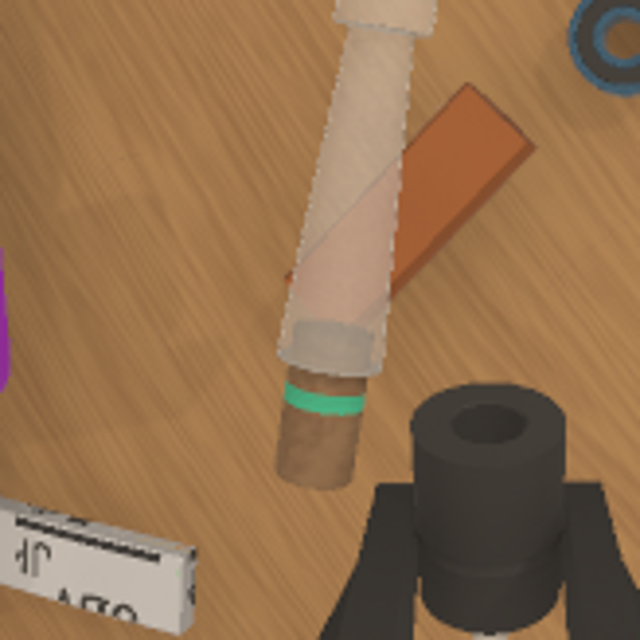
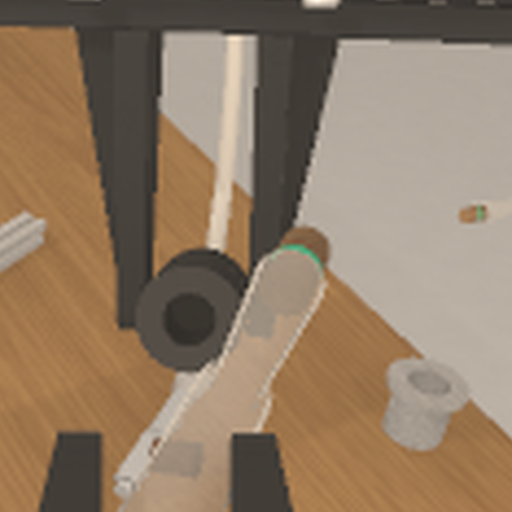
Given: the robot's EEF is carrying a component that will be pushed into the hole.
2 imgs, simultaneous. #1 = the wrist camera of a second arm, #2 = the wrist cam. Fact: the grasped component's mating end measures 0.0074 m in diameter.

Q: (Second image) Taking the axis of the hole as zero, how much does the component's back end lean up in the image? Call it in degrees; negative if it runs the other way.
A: -16
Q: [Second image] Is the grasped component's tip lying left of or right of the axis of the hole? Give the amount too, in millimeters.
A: Right, 17 mm
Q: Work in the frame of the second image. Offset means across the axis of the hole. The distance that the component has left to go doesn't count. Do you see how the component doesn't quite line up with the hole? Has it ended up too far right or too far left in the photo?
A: It's ended up too far right.
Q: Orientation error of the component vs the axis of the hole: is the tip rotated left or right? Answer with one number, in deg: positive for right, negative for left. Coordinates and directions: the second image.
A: 11
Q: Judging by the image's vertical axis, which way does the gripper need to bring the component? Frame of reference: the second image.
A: Down
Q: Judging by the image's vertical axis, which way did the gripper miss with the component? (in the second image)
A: Up
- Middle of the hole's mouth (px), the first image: [488, 422]
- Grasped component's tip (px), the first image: [312, 476]
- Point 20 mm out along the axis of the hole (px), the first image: [486, 241]
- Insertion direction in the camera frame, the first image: [0.02, 0.94, 0.34]
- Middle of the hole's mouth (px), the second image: [189, 320]
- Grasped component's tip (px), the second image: [306, 249]
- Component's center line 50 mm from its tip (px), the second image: [214, 431]
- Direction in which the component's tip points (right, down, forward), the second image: [0.29, -0.29, 0.91]
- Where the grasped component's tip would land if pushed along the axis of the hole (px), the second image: [306, 247]
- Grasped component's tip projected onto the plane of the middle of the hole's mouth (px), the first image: [314, 487]
